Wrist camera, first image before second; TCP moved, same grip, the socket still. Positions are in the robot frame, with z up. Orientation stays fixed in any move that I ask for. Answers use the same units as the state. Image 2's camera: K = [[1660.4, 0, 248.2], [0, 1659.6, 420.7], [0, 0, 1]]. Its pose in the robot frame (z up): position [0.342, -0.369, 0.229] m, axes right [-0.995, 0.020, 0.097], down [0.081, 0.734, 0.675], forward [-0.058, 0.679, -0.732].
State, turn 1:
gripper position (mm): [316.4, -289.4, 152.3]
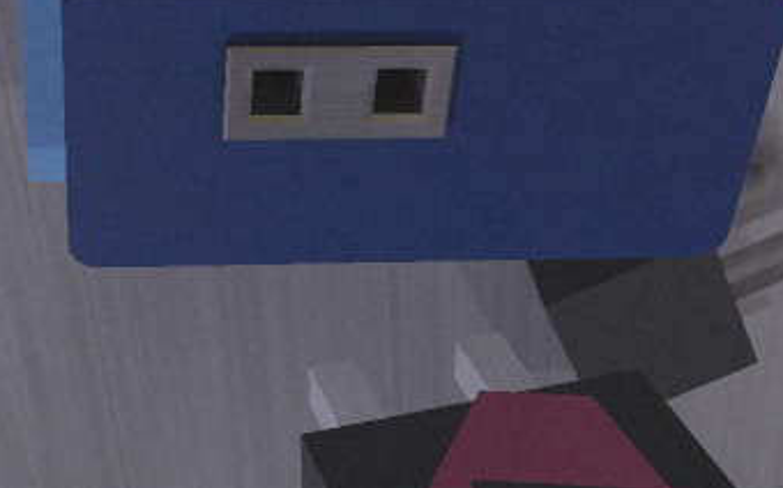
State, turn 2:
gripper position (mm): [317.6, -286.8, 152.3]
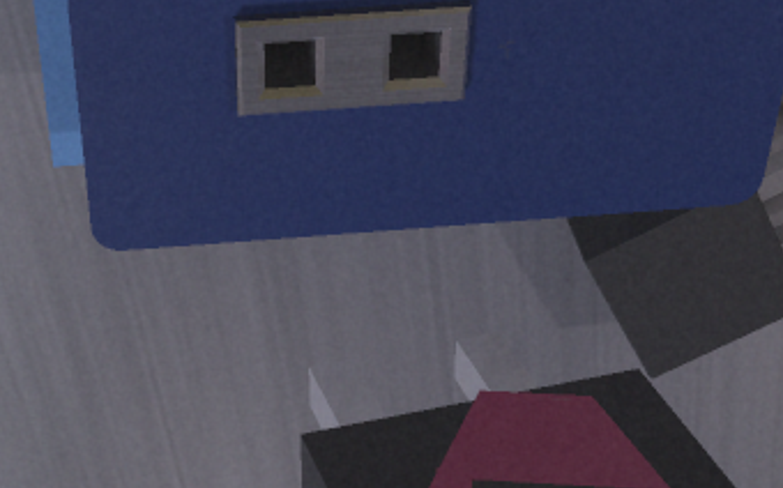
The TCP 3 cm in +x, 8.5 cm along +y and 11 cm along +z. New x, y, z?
[347.6, -201.8, 262.3]
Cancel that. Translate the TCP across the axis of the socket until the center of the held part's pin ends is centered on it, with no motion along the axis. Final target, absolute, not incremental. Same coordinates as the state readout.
[315.8, -290.0, 152.3]
